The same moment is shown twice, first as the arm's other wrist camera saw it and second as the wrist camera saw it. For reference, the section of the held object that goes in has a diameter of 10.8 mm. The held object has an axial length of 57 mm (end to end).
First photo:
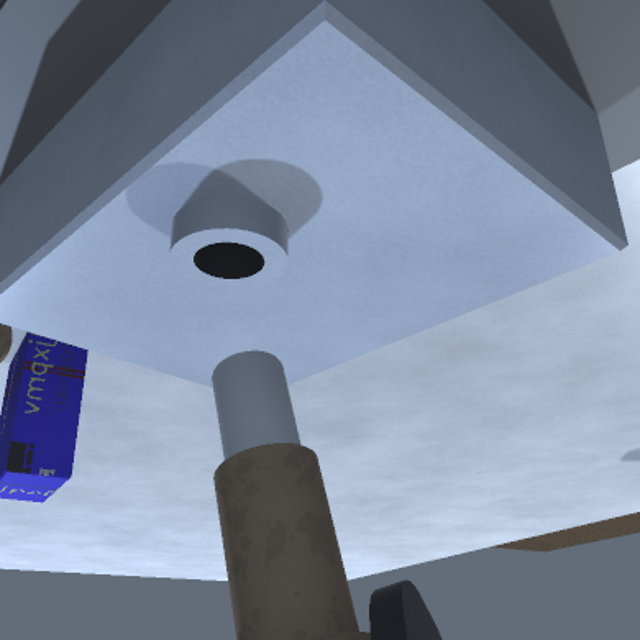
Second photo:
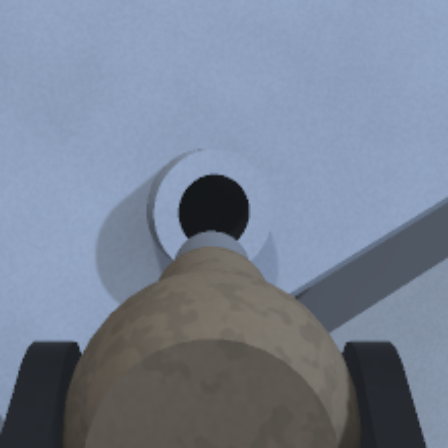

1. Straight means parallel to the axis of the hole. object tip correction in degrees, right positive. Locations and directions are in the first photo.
10
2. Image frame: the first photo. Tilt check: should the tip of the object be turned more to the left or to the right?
right
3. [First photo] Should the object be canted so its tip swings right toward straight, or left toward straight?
Right
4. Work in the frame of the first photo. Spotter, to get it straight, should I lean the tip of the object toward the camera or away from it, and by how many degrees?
Toward the camera, 13°
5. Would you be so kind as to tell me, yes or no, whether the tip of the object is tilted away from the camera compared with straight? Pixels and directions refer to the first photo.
Yes
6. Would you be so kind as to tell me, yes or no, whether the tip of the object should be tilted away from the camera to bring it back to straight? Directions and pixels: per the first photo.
No
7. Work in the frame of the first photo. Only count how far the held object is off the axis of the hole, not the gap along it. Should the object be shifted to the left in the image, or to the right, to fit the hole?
It should be shifted to the left.
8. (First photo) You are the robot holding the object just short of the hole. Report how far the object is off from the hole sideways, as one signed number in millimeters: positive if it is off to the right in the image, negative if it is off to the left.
+3.5 mm
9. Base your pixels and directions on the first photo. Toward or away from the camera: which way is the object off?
Toward the camera
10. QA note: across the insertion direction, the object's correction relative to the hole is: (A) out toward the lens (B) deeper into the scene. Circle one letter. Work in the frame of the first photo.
B
